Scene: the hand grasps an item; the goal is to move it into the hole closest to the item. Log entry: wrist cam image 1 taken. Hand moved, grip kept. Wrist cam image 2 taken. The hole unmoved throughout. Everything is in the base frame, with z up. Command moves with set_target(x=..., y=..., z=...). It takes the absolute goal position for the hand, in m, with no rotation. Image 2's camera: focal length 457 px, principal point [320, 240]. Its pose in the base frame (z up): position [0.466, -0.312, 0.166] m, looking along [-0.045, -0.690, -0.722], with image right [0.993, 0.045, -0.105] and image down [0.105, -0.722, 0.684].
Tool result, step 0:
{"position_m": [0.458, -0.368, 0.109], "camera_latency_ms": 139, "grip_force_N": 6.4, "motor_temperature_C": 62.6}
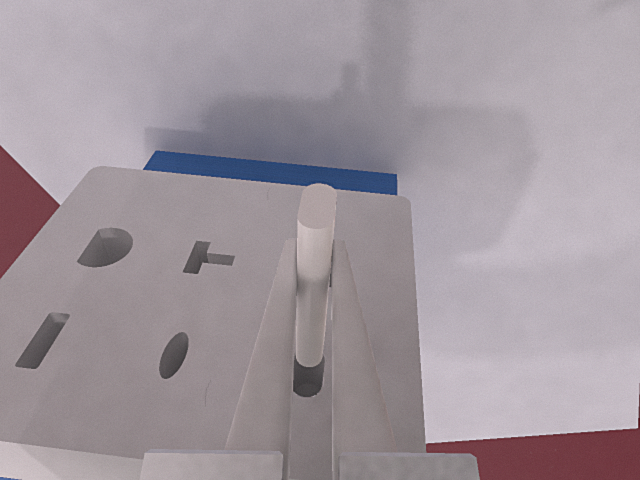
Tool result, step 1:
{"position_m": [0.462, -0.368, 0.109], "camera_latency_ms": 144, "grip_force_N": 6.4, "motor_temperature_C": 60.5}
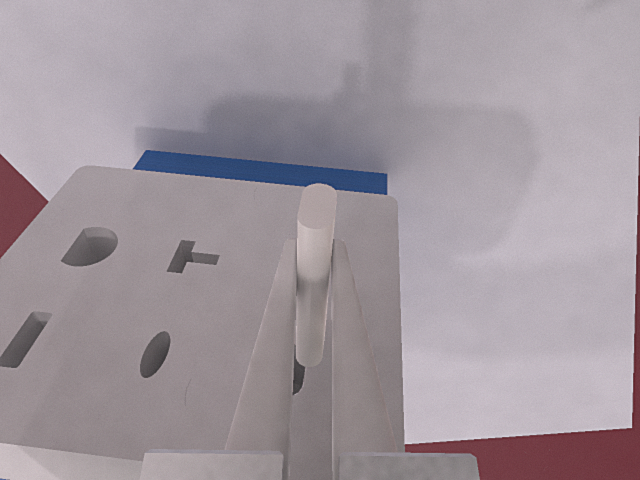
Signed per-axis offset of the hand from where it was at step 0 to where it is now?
[0.004, 0.000, 0.000]
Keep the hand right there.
set_target(x=0.462, y=-0.368, z=0.109)
